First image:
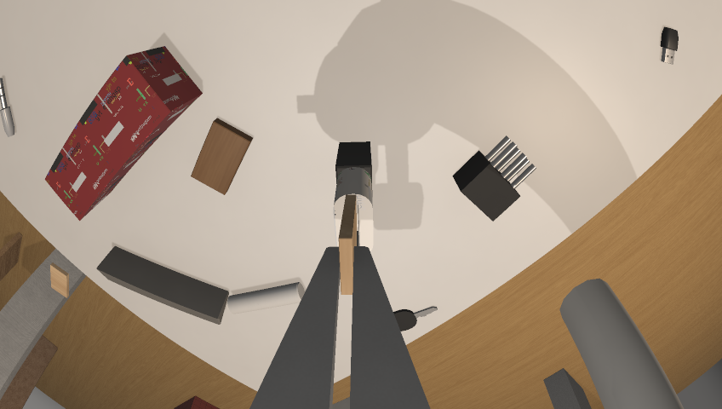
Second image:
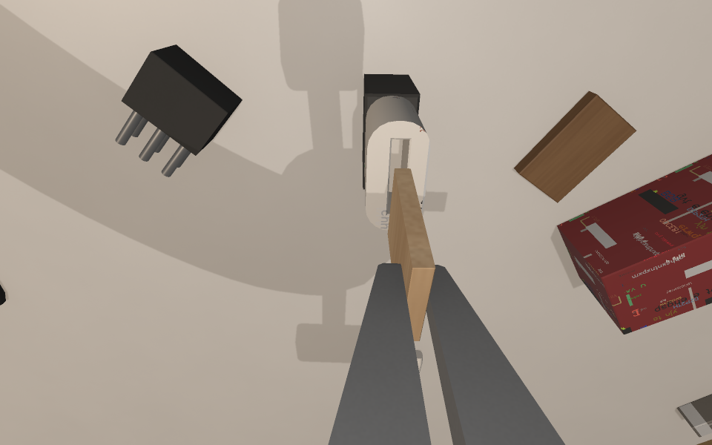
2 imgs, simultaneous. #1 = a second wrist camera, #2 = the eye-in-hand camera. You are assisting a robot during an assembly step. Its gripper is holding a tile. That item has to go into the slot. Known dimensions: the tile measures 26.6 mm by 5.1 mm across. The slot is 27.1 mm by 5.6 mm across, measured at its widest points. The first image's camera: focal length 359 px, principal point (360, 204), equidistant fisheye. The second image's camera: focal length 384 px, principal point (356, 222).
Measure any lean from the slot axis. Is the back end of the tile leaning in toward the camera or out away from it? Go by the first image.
toward

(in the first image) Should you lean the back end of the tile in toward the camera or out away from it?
away

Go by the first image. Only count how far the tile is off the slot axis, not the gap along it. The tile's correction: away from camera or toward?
Away from the camera.

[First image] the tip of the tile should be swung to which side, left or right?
left

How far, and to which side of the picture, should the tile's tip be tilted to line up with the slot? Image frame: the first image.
2° to the left

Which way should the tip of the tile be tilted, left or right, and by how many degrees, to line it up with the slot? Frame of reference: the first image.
Left, 2 degrees

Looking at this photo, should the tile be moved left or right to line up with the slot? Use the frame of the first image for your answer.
It should be moved right.

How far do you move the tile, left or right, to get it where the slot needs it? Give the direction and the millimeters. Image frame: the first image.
0.9 mm right

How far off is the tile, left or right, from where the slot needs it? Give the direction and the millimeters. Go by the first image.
0.9 mm left
